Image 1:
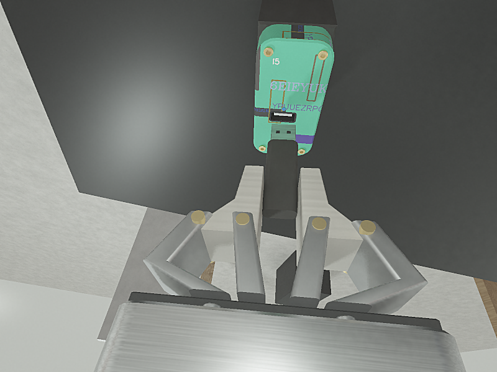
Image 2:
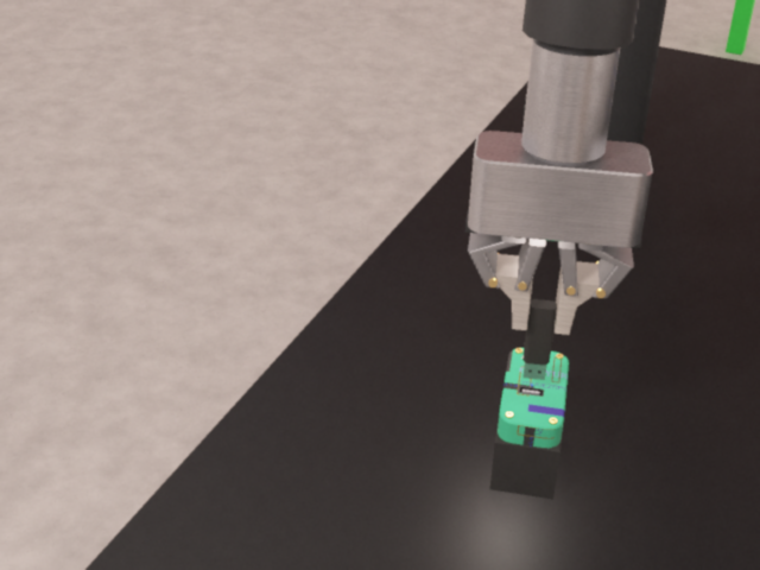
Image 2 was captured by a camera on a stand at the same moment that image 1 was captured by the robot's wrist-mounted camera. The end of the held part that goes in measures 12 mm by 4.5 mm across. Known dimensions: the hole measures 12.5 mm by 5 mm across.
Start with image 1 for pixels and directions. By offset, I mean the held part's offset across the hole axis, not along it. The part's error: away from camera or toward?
Toward the camera.
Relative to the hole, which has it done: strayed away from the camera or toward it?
toward
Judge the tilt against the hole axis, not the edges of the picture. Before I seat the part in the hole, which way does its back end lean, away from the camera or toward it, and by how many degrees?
Away from the camera, by 3 degrees.
